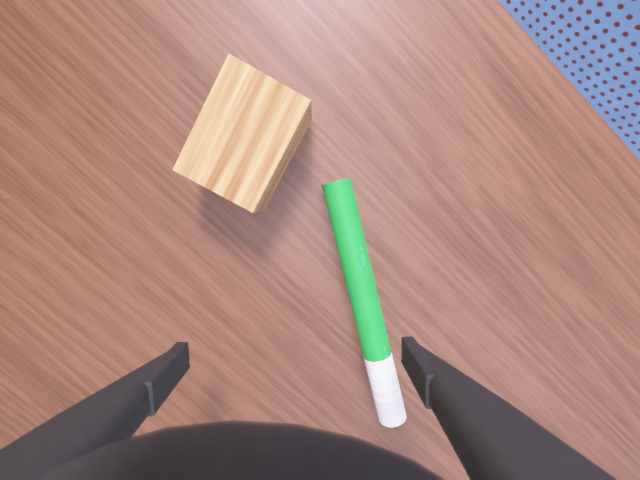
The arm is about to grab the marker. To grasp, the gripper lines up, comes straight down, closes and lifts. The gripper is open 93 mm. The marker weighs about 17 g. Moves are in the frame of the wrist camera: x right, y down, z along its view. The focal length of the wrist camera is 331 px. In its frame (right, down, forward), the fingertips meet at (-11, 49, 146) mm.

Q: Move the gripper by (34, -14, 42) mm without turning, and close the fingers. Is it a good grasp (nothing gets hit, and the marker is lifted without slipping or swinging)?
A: Yes.

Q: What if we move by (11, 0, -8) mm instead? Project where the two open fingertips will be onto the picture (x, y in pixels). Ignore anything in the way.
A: (207, 361) and (431, 356)

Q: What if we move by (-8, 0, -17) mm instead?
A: (150, 370) and (390, 364)

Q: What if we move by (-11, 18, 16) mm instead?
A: (181, 379) and (371, 374)

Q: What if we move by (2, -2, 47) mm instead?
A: (225, 324) and (385, 320)

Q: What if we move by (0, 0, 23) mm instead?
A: (207, 339) and (390, 335)

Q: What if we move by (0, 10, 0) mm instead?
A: (189, 377) and (401, 372)
